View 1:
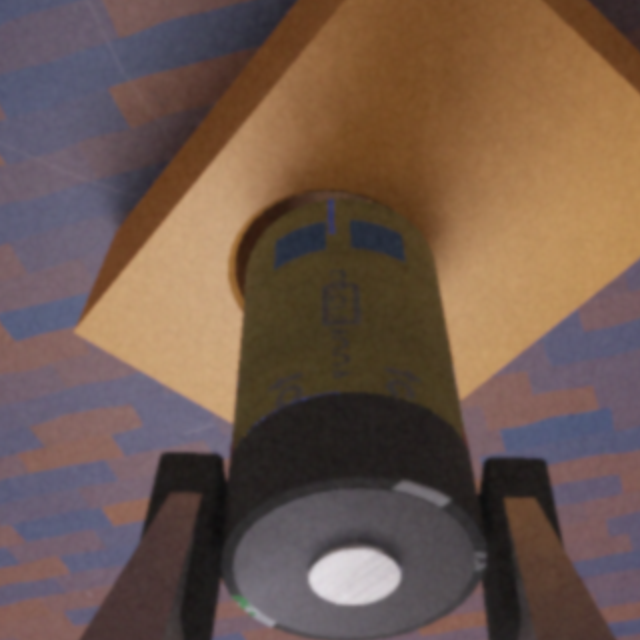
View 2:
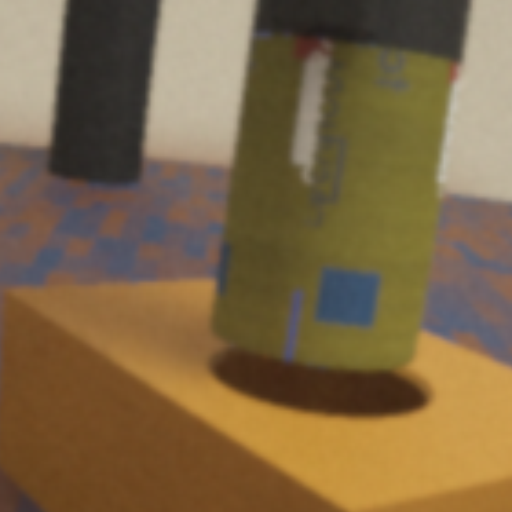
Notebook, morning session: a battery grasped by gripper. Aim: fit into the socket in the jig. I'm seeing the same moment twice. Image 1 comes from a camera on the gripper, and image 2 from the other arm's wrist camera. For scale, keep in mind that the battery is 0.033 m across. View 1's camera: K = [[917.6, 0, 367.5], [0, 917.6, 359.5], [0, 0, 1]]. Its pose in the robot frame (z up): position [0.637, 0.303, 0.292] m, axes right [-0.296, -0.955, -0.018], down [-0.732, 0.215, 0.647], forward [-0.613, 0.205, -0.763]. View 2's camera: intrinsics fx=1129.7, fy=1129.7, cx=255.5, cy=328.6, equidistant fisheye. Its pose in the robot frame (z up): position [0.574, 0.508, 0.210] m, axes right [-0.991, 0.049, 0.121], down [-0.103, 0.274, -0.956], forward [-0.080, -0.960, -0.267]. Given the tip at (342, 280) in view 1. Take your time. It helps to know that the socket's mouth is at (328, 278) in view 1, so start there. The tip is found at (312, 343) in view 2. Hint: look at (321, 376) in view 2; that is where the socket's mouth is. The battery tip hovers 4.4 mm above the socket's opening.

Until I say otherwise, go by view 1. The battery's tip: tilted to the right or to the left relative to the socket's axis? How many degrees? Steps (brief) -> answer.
Tip at (342, 280)
50 mm back along its center line: (351, 500)
If it were straight, that would be at (327, 500)
The difference has a component of 24.6 px to the right
At about 7.57 px/mm, that's 24.6 / 7.57 = 3.2 mm
Its back end leans asin(3.2 / 50) = 4° that way, so its tip points to the left
Answer: left, 4 deg

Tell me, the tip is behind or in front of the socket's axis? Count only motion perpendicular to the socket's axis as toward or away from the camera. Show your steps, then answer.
View 1: tip at (342, 280), socket at (328, 278)
View 2: tip at (312, 343), socket at (321, 376)
Let g be the gap along the axis, d the offset away from view 1's camera, and s the offset to the right in view 1
s ≈ 2.3 mm
In view 1 it looks 0.2 mm out along the axis: 0.58 g + 0.82 d - 0.01 s = 0.2
In view 2 it looks 5.1 mm out along the axis: 0.95 g - 0.07 d + 0.29 s = 5.1
Solving: g = 4.5 mm, d = -2.9 mm
Answer: in front

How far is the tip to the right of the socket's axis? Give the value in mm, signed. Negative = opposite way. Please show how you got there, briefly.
Tip at (342, 280), socket at (328, 278)
Gap along the axis ≈ 4.4 mm
Pushed straight in, it lands at (343, 266)
Its miss has a component of 13.0 px to the right
Scale that way ≈ 5.62 px/mm
Offset = 13.0 / 5.62 = 2.3 mm
Answer: +2.3
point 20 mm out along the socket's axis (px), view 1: (322, 349)
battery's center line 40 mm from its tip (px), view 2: (350, 91)
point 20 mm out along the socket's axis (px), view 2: (339, 253)
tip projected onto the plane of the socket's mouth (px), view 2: (308, 369)

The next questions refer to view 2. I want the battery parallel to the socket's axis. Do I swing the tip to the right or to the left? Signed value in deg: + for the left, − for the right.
-1
